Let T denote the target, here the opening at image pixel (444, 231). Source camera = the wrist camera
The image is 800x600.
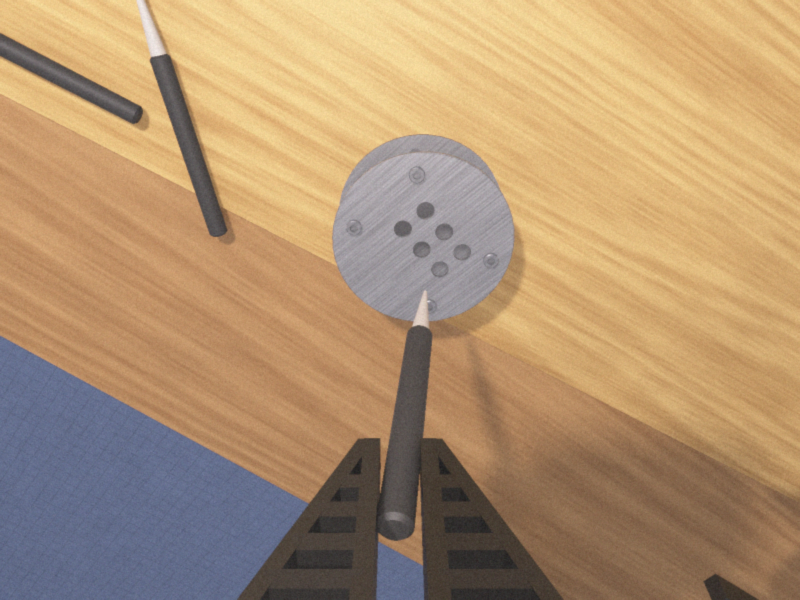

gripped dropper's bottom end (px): (425, 292)
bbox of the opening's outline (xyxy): [435, 223, 453, 240]
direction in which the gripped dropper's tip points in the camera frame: [0.10, -0.47, 0.88]
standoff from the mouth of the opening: 33 mm
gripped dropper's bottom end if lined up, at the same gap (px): (450, 269)
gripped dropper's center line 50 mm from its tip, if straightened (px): (432, 380)
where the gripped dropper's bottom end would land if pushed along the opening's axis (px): (422, 252)

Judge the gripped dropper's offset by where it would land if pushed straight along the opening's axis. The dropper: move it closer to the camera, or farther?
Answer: Closer

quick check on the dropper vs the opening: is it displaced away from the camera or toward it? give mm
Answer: away from the camera, 7 mm

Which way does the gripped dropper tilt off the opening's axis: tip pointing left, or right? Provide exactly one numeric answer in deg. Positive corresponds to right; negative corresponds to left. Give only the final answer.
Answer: 5
